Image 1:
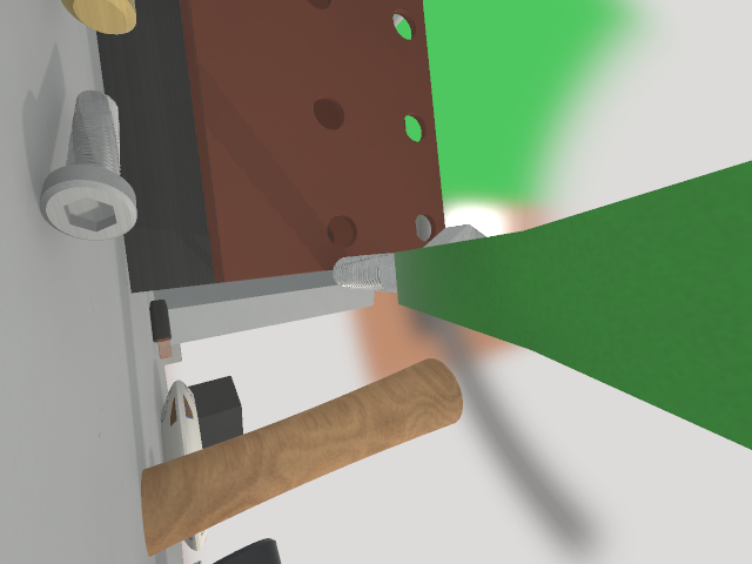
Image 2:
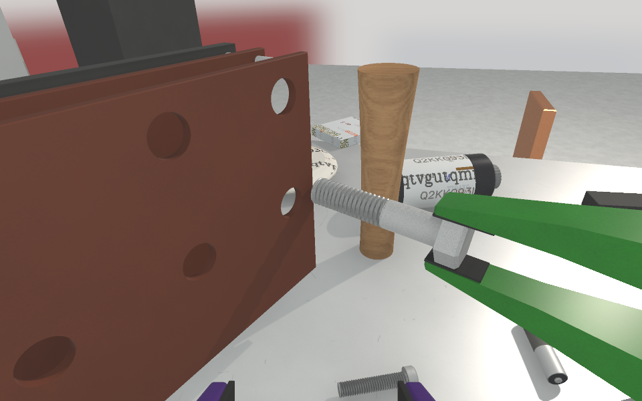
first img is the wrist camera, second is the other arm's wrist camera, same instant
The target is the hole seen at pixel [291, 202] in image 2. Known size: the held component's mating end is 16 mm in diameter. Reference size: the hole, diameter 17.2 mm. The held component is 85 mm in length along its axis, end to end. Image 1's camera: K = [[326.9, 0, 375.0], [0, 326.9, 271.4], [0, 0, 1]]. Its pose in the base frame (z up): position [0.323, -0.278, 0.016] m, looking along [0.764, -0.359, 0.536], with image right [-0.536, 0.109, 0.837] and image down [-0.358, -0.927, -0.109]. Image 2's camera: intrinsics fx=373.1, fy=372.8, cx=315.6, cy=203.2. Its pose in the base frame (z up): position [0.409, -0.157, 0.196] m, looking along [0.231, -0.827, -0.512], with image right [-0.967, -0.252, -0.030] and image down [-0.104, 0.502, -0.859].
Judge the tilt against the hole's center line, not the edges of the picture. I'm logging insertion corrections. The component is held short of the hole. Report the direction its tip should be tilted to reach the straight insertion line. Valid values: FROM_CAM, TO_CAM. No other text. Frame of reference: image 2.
FROM_CAM
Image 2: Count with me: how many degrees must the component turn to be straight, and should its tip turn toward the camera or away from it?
2 degrees, away from the camera.
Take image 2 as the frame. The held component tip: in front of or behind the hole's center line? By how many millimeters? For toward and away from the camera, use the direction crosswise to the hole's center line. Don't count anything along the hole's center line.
18 mm behind
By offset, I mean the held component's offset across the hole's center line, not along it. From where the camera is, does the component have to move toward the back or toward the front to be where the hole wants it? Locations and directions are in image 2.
front
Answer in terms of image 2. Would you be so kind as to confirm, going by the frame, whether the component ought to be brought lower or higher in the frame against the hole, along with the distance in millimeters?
Lower, 11 mm
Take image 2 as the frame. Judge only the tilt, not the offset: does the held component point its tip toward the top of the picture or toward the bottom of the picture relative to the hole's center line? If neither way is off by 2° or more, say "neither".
neither
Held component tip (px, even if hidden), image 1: (346, 272)
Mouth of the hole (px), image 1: (342, 231)
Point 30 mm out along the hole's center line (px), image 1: (373, 222)
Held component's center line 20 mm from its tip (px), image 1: (365, 272)
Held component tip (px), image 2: (318, 190)
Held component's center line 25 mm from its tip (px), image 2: (355, 203)
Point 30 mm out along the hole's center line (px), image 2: (337, 220)
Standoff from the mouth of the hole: 2 mm
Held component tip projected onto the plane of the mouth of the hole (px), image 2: (315, 189)
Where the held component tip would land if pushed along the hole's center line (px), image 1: (344, 272)
